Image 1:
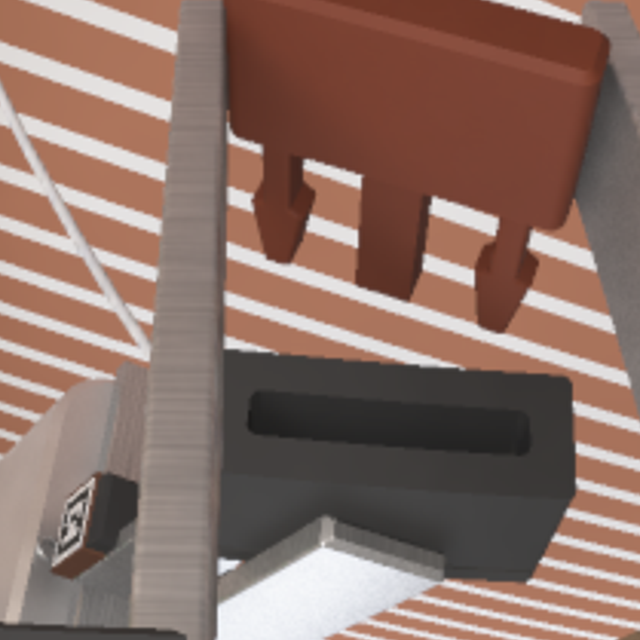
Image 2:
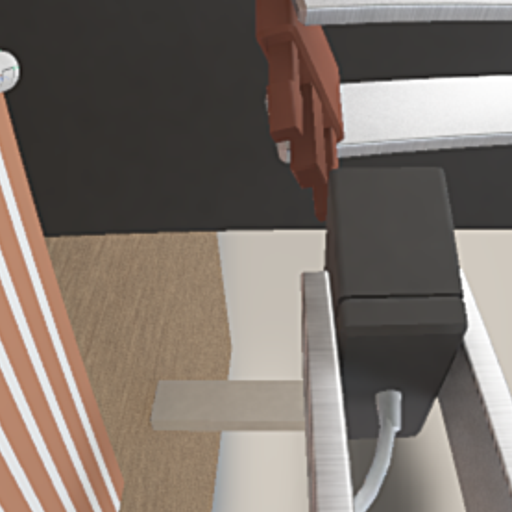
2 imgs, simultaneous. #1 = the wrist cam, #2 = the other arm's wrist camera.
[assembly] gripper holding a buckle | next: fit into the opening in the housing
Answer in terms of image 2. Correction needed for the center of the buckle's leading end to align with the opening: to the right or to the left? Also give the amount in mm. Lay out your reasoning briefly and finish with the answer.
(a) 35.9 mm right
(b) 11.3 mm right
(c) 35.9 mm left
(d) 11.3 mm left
Leading end at (309, 178), opening at (374, 249)
Gap along the axis ≈ 15.2 mm
Pushed straight in, it lands at (312, 244)
Its miss has a component of 61.6 px to the left
Scale that way ≈ 5.46 px/mm
Offset = 61.6 / 5.46 = 11.3 mm
So: b
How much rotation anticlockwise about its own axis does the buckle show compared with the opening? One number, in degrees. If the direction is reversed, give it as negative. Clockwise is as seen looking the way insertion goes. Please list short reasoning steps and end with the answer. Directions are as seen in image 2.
Across its leading end, its midline runs from (296, 180) to (322, 175)
Matched to the opening, that would run from (295, 178) to (322, 177)
So it's rolled about 18° clockwise
So: -18
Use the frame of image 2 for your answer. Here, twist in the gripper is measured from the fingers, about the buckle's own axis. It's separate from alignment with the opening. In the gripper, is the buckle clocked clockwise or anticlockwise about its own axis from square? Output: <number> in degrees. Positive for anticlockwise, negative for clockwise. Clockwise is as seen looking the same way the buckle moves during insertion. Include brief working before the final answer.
Across its leading end, its midline runs from (296, 180) to (322, 175)
Square in the fingers, that would run from (295, 177) to (322, 178)
So it's rolled about 24° clockwise
So: -24
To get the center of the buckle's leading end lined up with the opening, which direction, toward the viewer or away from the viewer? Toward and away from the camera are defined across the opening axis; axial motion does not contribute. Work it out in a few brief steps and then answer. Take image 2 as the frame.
Image 2: leading end at (309, 178), opening at (374, 249)
Image 1: leading end at (388, 280), opening at (390, 423)
Let g be the gap along the axis, d the offset away from image 2's camera, and s the offset to the right in image 2
s ≈ -11.3 mm
In image 2 it looks 14.9 mm out along the axis: 0.85 g - 0.53 d - 0.03 s = 14.9
In image 1 it looks -3.8 mm across the axis (right is positive): 1.0 d + 0.04 s = -3.8
Solving: g = 15.0 mm, d = -3.3 mm
So: Away
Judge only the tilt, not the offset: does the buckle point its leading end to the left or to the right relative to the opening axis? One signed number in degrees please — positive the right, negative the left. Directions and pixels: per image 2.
0
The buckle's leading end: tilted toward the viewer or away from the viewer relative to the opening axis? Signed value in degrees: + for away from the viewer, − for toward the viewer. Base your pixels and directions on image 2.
2
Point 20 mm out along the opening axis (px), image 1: (408, 338)
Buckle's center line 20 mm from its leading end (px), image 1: (399, 174)
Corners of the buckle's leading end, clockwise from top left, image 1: (279, 228), (515, 302), (503, 335), (263, 258)
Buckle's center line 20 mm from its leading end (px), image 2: (304, 100)
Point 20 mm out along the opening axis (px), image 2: (366, 165)
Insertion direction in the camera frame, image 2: [0.01, 0.90, -0.43]
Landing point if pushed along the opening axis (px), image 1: (377, 347)
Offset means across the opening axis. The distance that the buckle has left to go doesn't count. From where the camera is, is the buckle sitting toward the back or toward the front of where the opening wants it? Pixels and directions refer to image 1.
back
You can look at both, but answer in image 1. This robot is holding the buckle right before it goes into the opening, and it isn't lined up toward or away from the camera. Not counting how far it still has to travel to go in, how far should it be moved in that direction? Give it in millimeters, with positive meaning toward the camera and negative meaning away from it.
+11.2 mm
